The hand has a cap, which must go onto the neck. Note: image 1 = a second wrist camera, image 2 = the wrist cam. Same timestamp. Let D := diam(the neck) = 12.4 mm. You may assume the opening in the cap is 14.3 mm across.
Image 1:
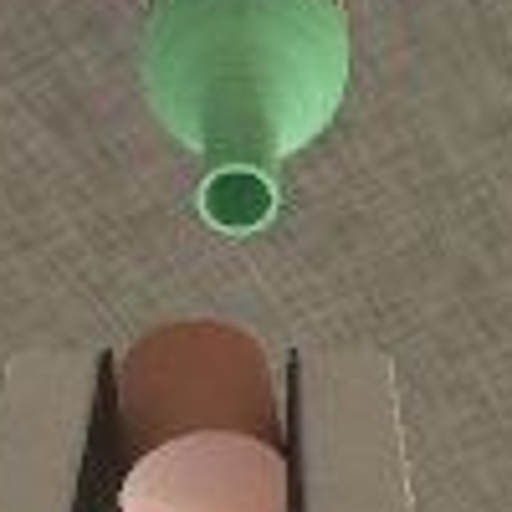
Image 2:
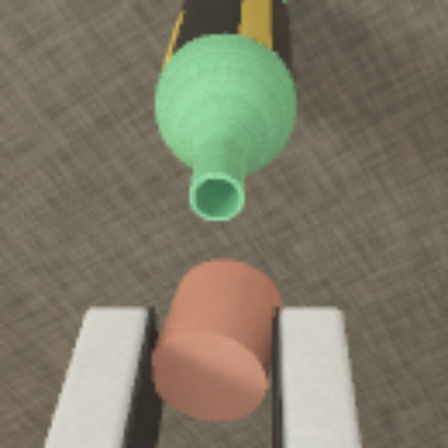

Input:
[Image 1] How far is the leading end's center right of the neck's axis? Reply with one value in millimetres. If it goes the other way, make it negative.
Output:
-4

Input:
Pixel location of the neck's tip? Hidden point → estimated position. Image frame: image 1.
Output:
(237, 200)

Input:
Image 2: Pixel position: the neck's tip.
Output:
(216, 198)

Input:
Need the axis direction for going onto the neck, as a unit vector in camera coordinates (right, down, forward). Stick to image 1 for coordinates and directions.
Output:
[0.00, -0.57, 0.82]

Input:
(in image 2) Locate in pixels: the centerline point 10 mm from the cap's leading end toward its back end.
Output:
(219, 338)

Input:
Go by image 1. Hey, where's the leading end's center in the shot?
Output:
(192, 379)

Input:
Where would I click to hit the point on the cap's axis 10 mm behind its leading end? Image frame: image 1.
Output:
(200, 435)

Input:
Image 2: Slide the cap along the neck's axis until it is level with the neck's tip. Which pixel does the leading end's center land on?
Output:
(236, 192)

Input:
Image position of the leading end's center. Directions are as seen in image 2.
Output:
(229, 302)

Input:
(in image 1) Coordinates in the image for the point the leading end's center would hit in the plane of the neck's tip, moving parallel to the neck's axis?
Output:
(208, 209)

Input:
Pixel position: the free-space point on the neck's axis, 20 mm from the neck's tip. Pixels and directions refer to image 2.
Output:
(211, 248)

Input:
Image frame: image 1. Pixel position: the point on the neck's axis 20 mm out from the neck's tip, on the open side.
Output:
(233, 276)

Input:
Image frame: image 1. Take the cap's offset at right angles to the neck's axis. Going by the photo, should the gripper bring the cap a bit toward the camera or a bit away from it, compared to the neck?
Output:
A bit toward the camera, 2 mm.

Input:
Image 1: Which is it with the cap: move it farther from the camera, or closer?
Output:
Move it closer to the camera, 2 mm.

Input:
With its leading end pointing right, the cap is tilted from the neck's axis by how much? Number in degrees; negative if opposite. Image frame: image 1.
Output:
-8.3

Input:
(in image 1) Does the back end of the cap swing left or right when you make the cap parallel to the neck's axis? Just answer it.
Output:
left

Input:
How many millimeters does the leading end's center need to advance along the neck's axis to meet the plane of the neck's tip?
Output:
40 mm

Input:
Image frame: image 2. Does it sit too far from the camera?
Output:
No.

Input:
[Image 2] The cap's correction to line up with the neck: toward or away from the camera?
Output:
Away
